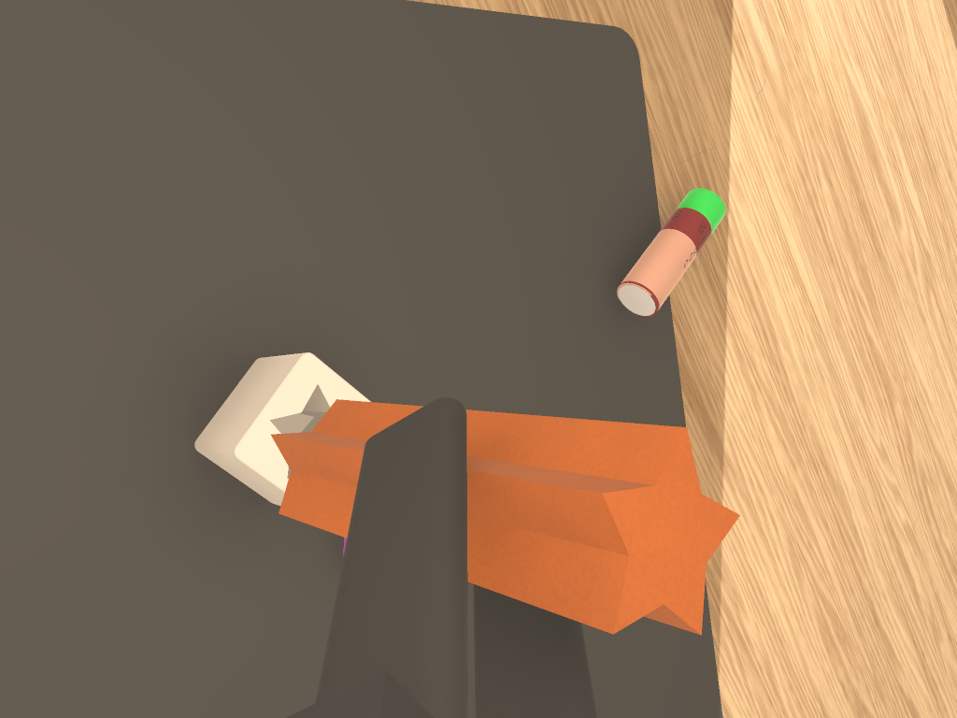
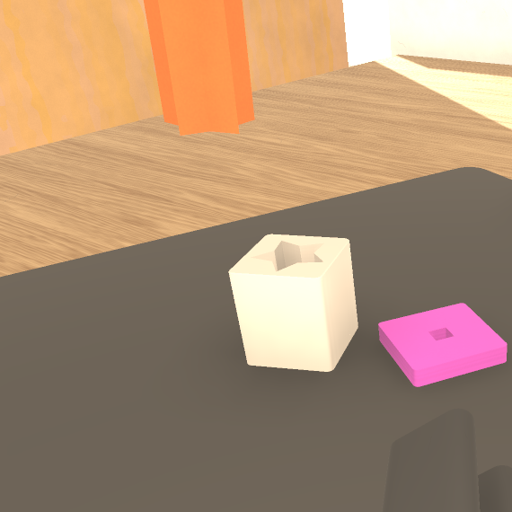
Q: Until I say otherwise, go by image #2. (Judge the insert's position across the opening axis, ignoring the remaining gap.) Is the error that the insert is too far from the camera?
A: No
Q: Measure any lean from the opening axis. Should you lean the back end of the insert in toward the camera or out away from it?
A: away
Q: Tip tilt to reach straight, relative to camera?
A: 2° toward the camera.
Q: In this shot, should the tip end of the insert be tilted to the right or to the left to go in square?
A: It should be tilted to the right.
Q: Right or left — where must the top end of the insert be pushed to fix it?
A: It must be pushed to the left.
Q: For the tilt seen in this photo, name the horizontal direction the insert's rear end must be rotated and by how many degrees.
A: Left, 3°
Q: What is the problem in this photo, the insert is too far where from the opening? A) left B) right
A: A
